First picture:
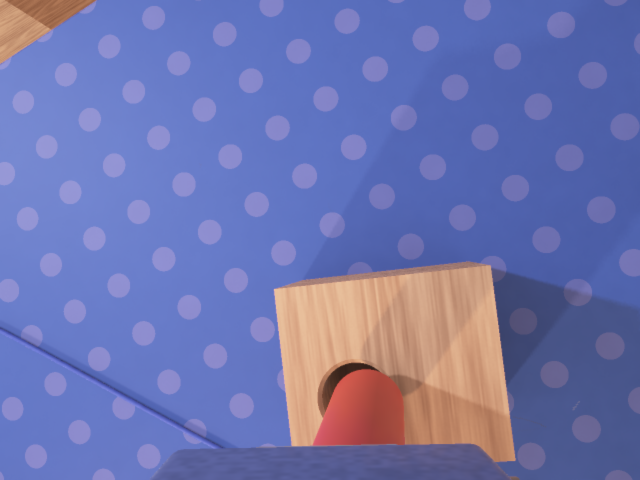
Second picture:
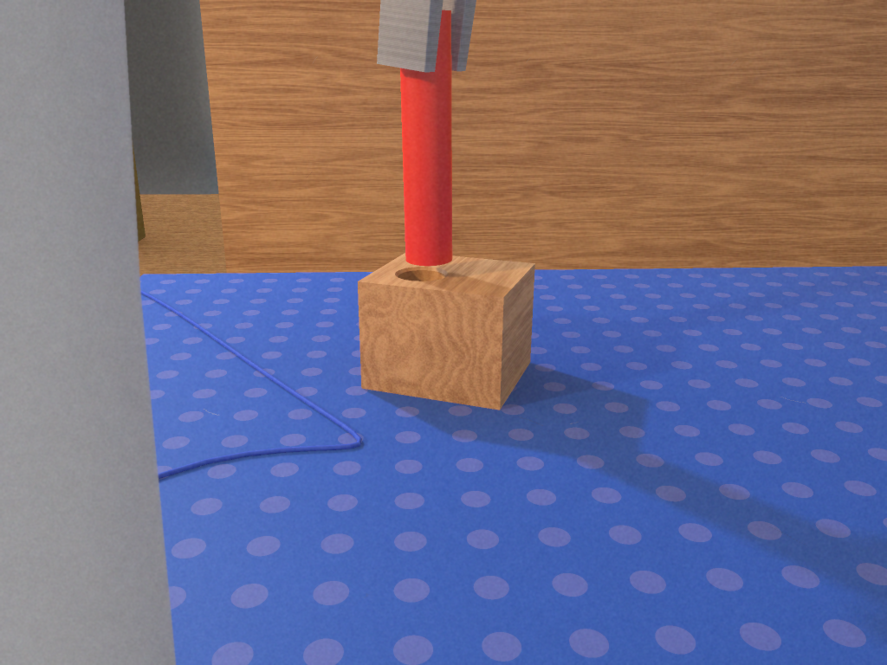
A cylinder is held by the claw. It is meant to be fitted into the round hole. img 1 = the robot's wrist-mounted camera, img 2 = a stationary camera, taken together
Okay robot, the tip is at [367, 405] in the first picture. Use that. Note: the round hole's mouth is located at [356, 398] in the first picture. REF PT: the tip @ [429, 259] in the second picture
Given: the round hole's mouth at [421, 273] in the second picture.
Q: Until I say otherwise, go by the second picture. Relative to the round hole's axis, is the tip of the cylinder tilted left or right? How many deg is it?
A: Right, 1 deg
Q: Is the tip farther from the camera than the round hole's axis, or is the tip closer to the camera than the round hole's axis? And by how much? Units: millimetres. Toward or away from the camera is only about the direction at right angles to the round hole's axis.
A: Closer, 1.6 mm
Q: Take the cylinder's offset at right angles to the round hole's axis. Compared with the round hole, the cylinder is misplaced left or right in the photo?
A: Right
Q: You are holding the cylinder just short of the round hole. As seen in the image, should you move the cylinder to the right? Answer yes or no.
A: No
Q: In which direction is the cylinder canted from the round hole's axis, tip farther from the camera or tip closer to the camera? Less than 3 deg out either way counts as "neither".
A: neither
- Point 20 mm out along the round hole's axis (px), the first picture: [351, 417]
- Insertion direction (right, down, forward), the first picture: [0.14, 0.02, 0.99]
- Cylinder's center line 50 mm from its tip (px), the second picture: [427, 153]
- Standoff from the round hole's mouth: 7.6 mm
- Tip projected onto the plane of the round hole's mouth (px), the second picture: [429, 274]
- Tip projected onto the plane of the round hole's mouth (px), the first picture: [368, 398]
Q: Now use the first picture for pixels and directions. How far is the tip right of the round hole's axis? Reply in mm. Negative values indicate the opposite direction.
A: 3.8
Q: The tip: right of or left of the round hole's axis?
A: Right
